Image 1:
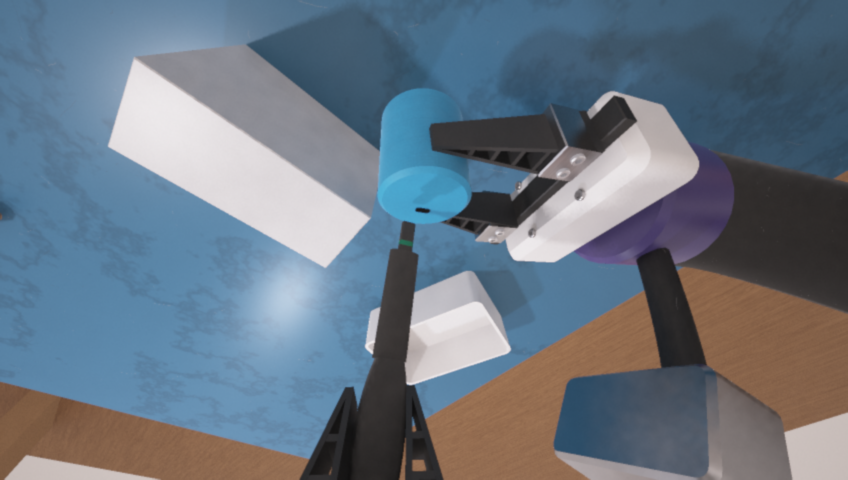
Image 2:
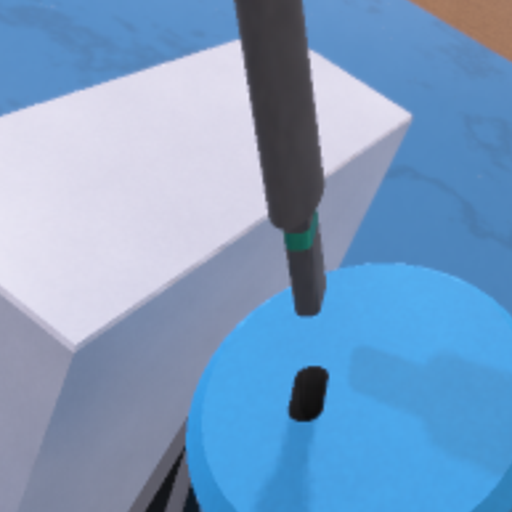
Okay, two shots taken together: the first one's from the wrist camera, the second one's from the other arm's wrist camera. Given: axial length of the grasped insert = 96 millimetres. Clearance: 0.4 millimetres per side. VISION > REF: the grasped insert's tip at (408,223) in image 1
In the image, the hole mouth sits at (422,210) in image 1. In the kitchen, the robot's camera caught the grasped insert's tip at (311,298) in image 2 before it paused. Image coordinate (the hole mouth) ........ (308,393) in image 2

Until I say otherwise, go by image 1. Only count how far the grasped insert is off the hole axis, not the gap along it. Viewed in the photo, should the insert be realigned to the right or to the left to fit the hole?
Right
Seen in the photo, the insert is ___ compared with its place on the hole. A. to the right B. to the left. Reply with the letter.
B
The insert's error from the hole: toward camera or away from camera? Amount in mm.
Toward camera, 2 mm.
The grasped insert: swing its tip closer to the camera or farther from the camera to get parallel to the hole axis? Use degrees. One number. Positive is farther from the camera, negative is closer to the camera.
0
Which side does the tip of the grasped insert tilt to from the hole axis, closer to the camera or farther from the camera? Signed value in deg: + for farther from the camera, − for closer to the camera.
0
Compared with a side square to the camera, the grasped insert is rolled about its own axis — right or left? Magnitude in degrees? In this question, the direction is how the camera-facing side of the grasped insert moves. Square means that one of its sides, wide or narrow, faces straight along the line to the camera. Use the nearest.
Hard to tell from this view: somewhere between 3° left and 29° right. I'd look again from closer, or from another side.
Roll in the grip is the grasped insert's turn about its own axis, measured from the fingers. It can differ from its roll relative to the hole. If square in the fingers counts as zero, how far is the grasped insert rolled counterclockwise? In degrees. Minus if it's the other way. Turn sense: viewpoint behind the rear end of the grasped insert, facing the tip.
-16
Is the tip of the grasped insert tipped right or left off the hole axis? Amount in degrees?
7° right
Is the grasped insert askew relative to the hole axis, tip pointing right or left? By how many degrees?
7° right
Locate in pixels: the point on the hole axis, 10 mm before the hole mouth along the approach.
(423,230)
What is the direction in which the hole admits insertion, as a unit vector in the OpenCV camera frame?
[-0.03, -0.88, 0.47]
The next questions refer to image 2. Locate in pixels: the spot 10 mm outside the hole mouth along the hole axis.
(298,329)
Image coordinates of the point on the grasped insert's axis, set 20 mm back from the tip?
(289,138)
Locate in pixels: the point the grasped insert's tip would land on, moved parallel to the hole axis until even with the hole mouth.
(318,344)
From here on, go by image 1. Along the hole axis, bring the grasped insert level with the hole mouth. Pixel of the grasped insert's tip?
(408,208)
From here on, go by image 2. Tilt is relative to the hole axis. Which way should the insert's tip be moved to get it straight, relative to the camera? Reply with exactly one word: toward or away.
away
